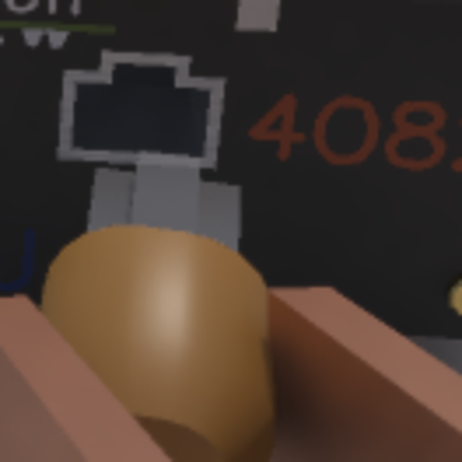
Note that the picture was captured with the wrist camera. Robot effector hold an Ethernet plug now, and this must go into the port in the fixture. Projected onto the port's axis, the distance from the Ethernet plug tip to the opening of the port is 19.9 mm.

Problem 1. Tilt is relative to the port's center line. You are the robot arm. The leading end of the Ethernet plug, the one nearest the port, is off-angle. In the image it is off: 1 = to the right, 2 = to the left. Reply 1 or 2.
1
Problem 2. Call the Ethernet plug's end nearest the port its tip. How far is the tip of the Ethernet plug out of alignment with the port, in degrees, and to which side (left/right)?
8 degrees, right
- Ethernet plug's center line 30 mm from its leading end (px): (147, 418)
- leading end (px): (163, 208)
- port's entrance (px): (139, 119)
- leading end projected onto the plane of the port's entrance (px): (142, 104)
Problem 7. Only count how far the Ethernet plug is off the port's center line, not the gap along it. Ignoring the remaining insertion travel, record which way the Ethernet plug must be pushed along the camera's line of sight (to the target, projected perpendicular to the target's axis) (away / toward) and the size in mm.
Away, 2 mm
